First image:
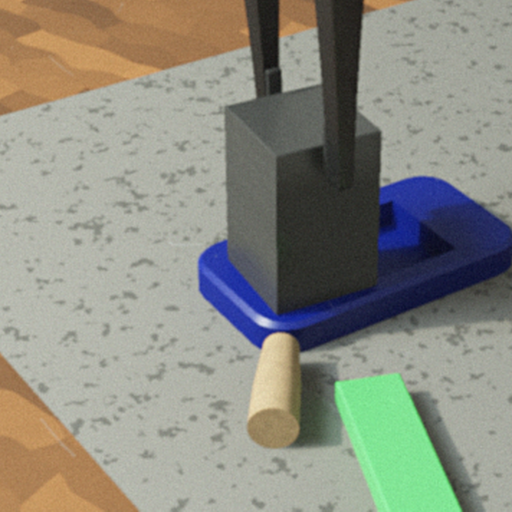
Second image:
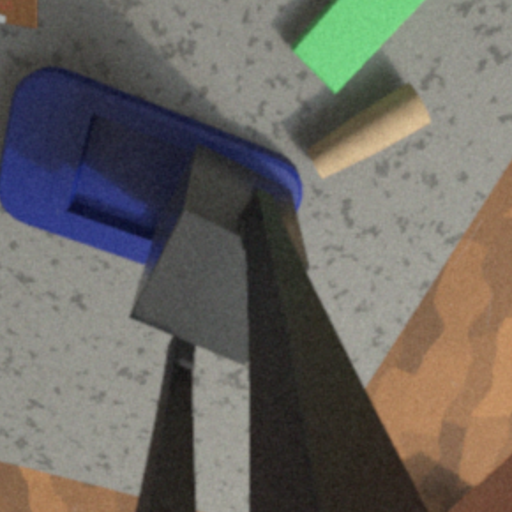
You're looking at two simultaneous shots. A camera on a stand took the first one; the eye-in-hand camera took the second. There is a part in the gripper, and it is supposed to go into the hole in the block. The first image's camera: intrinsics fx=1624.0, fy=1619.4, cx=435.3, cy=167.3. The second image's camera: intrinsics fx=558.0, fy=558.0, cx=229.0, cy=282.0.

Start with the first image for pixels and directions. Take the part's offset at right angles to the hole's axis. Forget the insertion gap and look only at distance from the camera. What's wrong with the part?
Too close to the camera.

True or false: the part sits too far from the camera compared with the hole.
False

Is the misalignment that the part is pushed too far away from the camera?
No

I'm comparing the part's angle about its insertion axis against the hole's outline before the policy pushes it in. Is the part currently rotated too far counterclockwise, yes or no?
No.

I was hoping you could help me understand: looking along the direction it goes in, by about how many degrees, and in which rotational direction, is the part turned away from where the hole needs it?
6° clockwise

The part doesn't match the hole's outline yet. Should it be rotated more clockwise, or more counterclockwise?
It should be rotated more counterclockwise.

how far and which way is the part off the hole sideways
23.1 mm left

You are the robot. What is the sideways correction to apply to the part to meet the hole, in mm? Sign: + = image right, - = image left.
+23.1 mm
